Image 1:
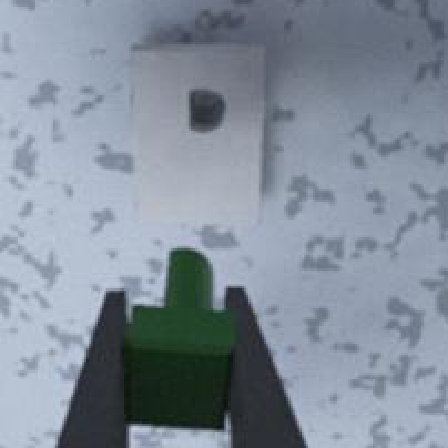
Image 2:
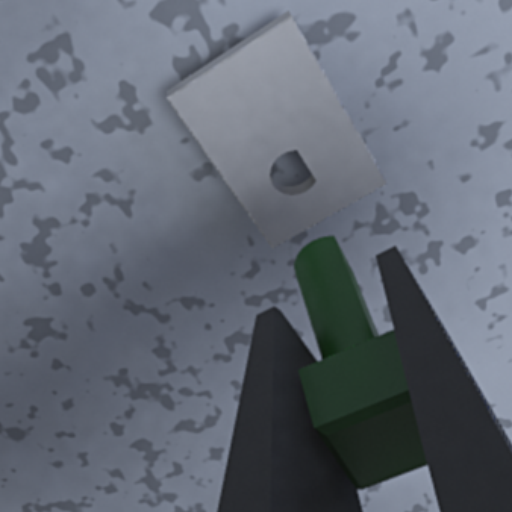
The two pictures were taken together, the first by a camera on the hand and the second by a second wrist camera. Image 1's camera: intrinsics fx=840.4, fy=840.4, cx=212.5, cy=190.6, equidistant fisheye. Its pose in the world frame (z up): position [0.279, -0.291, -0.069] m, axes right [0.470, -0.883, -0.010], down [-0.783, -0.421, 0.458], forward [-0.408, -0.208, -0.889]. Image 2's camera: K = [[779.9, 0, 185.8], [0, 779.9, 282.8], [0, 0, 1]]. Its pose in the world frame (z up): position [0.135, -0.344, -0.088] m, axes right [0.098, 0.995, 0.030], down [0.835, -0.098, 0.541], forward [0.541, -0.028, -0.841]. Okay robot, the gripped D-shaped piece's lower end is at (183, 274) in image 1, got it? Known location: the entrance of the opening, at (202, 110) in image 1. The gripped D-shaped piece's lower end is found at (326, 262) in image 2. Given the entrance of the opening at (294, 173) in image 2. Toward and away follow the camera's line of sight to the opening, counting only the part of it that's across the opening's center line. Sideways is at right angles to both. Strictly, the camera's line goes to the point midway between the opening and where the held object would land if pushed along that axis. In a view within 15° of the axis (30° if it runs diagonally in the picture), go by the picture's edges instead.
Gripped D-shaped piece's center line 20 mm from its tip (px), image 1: (180, 329)
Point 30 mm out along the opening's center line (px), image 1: (199, 166)
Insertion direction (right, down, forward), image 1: [0.01, -0.46, 0.89]
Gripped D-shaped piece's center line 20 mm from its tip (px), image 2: (358, 347)
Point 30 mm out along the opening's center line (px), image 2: (316, 237)
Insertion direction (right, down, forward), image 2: [-0.03, -0.54, 0.84]
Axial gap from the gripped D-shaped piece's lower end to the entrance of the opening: 54.7 mm
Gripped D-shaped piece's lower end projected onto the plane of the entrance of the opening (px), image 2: (282, 134)
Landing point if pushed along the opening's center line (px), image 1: (193, 148)
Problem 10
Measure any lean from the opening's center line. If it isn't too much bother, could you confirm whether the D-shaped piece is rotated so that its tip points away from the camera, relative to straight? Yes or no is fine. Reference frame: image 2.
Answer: No
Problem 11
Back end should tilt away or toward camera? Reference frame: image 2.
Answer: toward
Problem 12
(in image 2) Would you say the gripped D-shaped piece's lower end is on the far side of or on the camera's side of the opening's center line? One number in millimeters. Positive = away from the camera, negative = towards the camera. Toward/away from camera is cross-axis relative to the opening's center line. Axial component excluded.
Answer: -10.0
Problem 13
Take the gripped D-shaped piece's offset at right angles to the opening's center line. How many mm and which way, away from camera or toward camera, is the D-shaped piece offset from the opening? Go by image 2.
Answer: 10.0 mm toward the camera.
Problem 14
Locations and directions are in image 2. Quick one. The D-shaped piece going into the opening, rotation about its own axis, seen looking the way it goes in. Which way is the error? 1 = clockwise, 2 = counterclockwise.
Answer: 1
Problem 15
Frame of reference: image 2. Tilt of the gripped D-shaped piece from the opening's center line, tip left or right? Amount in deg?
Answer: 1° left
